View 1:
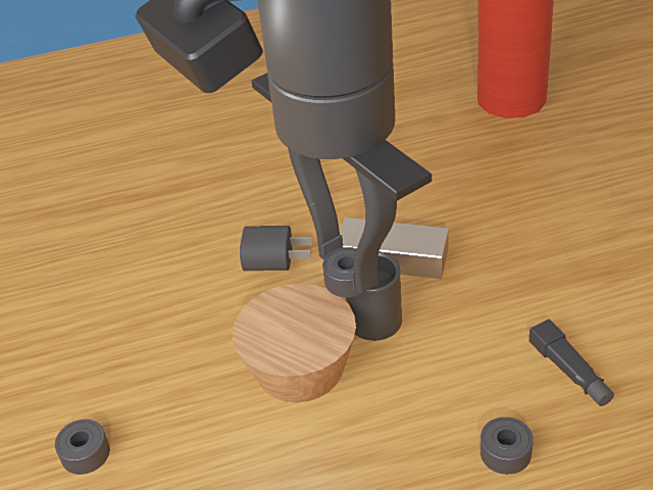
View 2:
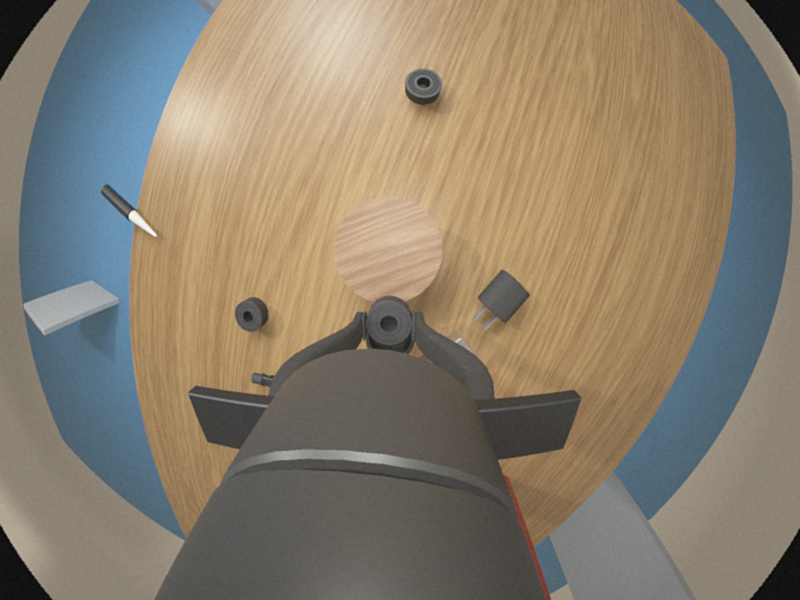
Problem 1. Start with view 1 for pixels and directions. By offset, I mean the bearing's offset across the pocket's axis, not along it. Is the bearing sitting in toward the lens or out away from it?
in

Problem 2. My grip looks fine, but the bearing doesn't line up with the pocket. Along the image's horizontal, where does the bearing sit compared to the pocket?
To the left of it.

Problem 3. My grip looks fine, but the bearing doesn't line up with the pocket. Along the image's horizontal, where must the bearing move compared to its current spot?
To the right of it.
